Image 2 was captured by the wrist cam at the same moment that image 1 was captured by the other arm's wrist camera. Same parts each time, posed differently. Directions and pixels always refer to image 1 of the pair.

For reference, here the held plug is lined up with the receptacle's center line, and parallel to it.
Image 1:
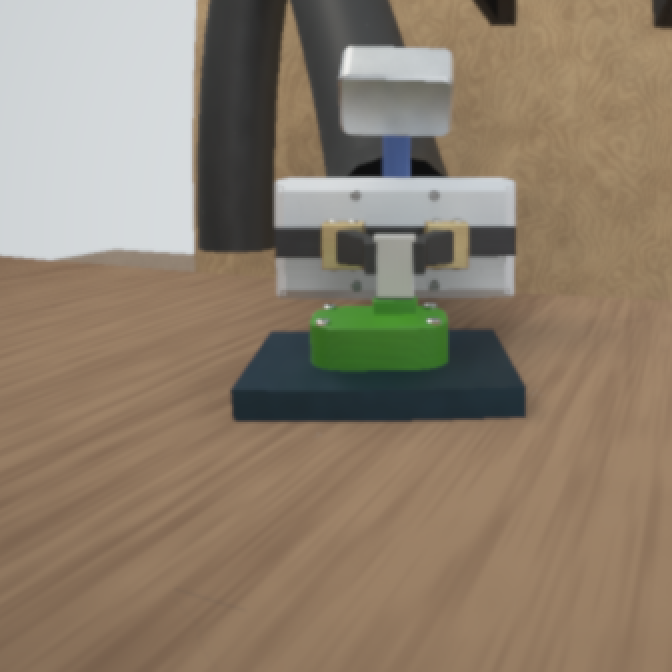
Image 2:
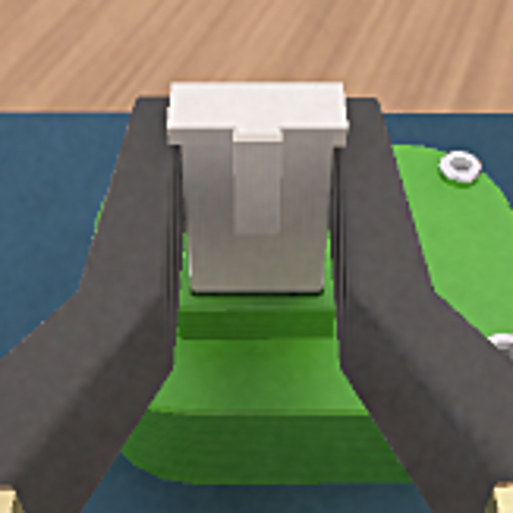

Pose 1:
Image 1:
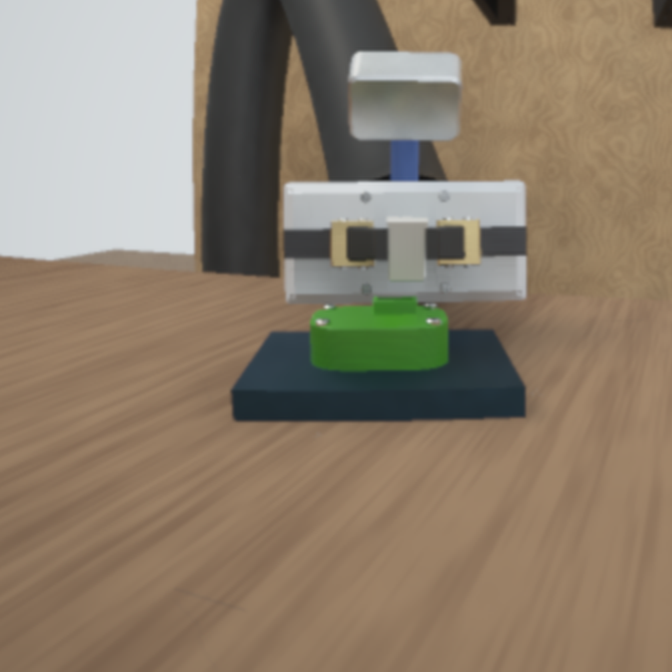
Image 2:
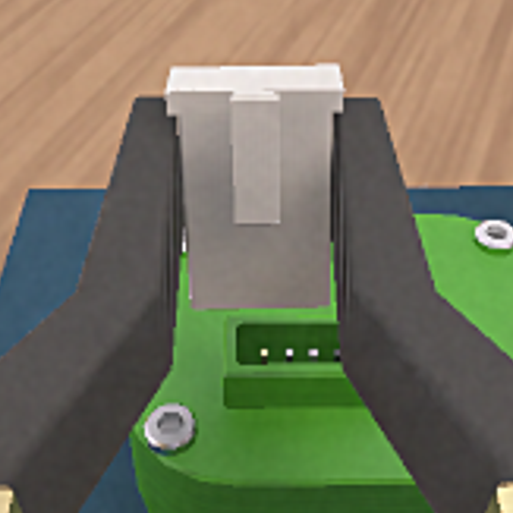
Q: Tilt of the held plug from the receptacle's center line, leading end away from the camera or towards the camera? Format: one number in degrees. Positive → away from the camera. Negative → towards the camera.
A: 12
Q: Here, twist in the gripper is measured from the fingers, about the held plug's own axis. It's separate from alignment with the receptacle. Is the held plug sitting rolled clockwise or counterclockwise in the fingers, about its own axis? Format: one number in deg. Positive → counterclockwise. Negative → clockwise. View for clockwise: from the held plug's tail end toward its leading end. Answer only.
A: 0
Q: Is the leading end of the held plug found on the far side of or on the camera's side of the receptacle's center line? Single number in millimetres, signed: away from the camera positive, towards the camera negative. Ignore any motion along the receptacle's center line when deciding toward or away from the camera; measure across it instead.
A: 0.2
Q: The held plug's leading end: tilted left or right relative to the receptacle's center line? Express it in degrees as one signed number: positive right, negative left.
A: -1
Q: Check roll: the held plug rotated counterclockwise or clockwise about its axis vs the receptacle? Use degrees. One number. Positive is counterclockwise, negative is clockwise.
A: 0
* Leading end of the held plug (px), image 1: (406, 278)

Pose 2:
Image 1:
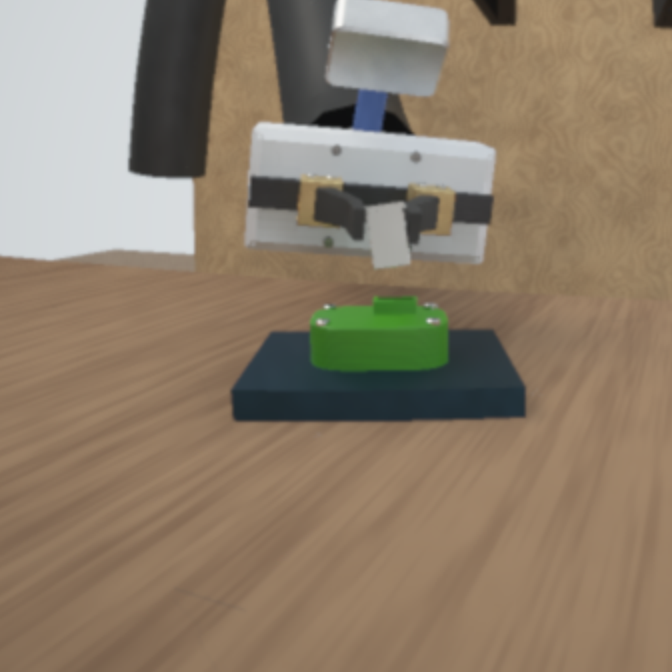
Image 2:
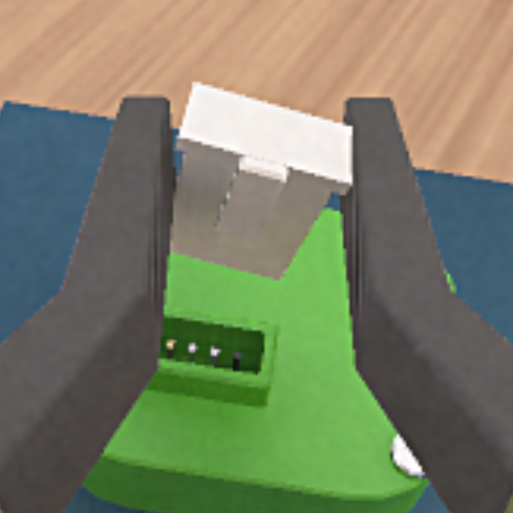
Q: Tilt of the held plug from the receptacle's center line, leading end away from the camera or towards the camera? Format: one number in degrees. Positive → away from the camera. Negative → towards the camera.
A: -8
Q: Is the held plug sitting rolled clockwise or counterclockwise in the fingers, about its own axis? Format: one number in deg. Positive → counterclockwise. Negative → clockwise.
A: -11
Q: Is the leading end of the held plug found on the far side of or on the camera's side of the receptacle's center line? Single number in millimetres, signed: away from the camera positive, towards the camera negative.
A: -5.0
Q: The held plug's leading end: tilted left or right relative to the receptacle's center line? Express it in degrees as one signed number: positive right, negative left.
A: 8
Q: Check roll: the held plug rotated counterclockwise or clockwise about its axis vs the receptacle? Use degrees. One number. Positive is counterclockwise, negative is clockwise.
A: -2
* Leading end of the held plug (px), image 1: (392, 267)
